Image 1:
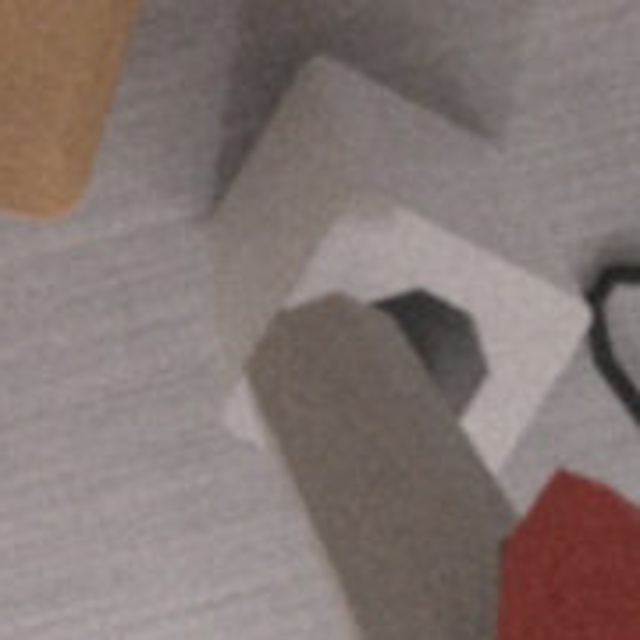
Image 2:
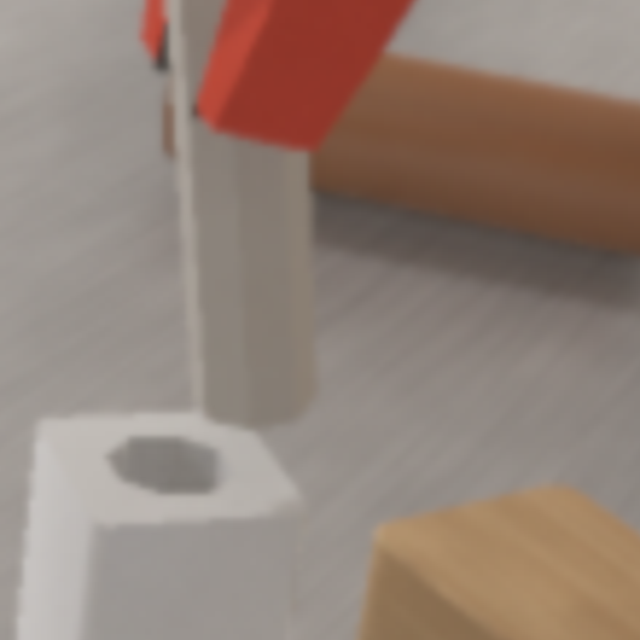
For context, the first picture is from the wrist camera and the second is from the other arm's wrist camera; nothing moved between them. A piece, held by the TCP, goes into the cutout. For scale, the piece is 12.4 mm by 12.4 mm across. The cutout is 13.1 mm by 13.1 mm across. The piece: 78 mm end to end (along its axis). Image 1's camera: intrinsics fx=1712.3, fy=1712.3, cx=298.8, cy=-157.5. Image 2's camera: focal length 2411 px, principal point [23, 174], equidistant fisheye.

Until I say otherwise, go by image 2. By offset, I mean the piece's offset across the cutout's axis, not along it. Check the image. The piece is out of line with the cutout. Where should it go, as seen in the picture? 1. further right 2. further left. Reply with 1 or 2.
2

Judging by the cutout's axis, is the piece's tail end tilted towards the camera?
Yes

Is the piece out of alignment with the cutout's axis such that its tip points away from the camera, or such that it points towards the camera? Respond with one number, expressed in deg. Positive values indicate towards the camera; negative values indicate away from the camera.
-6

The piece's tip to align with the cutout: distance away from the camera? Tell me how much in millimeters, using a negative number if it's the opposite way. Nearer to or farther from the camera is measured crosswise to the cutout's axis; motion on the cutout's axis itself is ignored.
-3.8
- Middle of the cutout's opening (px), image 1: [407, 366]
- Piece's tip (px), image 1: [324, 368]
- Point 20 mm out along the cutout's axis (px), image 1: [449, 499]
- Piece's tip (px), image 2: [254, 397]
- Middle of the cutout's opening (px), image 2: [170, 464]
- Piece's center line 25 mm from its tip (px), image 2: [243, 188]
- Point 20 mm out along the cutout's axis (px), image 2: [191, 294]
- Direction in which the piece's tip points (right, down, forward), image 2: [0.09, 0.90, 0.43]
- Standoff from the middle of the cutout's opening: 7.4 mm
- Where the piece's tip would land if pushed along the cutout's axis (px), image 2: [245, 458]
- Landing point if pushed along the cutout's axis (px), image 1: [314, 325]

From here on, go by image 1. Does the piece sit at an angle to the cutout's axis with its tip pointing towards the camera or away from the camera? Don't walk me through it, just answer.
Towards

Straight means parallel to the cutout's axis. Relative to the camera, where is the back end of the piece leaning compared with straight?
Away from the camera
